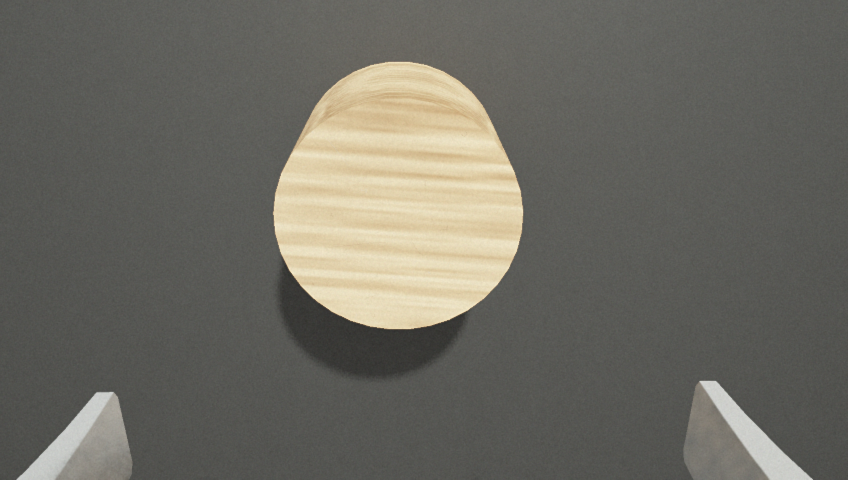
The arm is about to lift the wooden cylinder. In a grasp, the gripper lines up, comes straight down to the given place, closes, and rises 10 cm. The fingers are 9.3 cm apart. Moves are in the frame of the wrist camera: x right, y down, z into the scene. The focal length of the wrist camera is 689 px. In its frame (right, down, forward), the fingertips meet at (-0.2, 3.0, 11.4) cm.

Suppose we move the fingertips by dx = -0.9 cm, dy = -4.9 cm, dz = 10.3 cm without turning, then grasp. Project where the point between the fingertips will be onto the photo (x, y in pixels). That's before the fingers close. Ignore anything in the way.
(387, 180)

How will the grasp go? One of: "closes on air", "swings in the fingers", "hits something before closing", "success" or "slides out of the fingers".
success

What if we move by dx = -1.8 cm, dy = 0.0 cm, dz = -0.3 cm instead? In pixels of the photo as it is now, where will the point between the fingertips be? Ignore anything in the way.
(298, 428)
